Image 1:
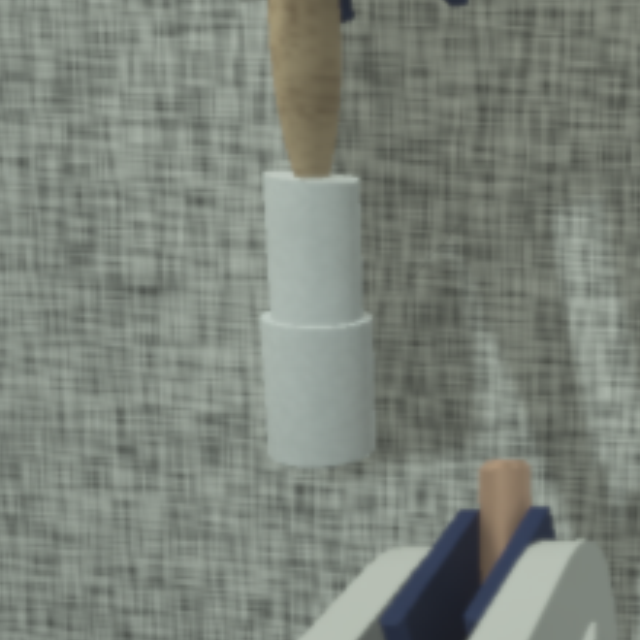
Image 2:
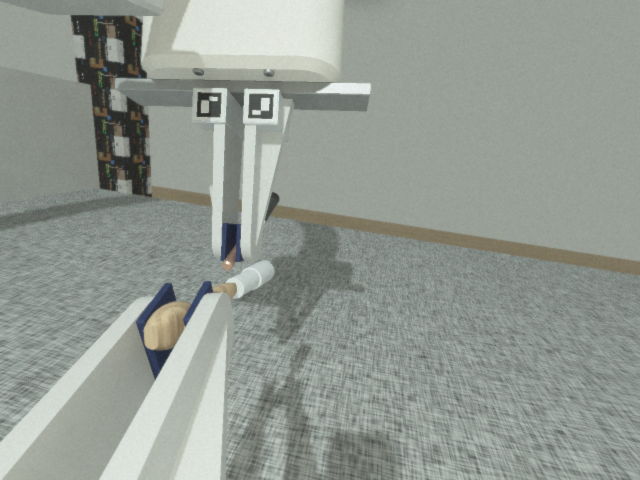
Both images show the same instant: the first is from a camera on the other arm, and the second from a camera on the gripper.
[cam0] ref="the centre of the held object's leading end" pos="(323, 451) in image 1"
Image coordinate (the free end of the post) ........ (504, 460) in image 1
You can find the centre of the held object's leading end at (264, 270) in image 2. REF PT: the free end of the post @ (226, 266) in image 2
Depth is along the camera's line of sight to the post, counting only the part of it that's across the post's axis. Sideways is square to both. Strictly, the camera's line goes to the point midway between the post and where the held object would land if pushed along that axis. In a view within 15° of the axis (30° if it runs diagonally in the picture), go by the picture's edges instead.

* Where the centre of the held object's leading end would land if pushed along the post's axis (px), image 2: (265, 268)
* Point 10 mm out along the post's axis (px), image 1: (502, 368)
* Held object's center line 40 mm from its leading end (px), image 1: (307, 64)
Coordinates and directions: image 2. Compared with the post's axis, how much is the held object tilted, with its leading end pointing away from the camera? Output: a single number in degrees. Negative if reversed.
11
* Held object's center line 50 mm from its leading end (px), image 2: (202, 306)
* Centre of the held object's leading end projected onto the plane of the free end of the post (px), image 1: (323, 467)
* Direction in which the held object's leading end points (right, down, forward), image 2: [0.23, -0.13, 0.97]
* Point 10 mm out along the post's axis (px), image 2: (218, 278)
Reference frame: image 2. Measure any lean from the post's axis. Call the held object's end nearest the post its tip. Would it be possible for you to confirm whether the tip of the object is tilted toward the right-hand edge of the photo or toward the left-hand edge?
It is tilted toward the right-hand edge.
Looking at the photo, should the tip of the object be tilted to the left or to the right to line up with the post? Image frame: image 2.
To the left.
